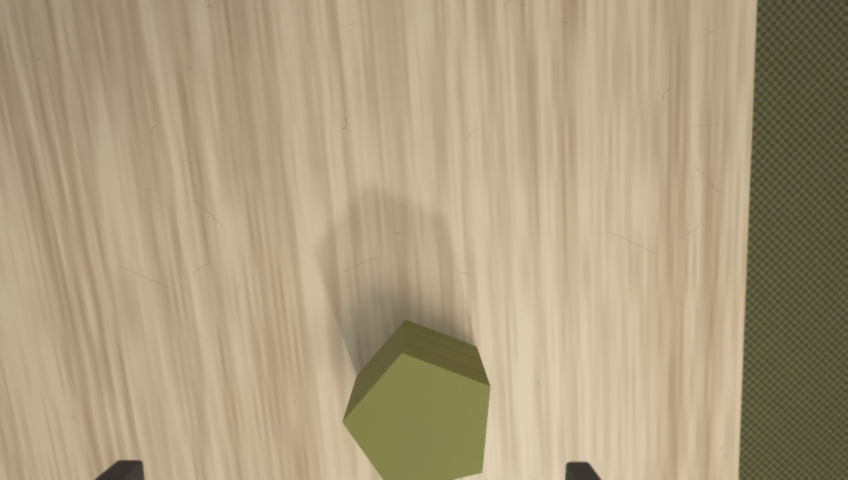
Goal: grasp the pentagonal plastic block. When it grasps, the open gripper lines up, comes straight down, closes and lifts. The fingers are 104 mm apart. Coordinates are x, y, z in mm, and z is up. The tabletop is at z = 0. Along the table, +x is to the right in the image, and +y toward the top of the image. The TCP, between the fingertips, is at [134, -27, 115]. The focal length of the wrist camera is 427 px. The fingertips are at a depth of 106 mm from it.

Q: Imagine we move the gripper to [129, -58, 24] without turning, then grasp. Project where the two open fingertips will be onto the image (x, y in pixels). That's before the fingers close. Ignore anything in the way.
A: [264, 401] and [486, 402]

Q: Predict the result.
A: It's held firmly, and lifts cleanly.
